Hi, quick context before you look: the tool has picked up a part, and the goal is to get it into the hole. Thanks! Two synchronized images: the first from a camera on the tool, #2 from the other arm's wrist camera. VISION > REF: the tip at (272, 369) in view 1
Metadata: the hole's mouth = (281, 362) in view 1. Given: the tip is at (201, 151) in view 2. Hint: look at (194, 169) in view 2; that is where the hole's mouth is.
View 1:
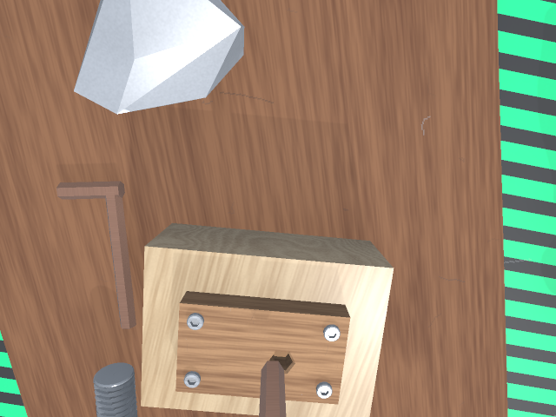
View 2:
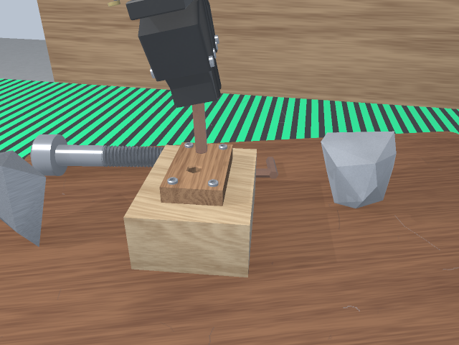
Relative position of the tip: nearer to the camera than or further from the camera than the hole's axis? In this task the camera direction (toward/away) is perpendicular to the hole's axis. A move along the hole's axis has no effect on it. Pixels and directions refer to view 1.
nearer
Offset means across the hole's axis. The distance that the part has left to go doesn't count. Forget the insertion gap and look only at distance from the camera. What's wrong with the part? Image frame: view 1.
Too close to the camera.
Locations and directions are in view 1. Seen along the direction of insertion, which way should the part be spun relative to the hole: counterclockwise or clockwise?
It should be spun clockwise.
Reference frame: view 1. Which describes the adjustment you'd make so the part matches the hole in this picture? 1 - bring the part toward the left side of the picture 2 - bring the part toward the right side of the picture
2
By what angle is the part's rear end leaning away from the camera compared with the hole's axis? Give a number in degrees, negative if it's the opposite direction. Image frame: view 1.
1.9
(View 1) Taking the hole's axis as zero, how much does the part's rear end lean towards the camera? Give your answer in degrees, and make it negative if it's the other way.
-1.9
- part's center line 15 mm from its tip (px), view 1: (272, 406)
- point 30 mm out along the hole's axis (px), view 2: (192, 117)
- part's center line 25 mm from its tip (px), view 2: (198, 107)
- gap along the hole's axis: 9 mm
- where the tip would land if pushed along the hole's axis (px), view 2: (202, 166)
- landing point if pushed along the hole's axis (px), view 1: (273, 351)
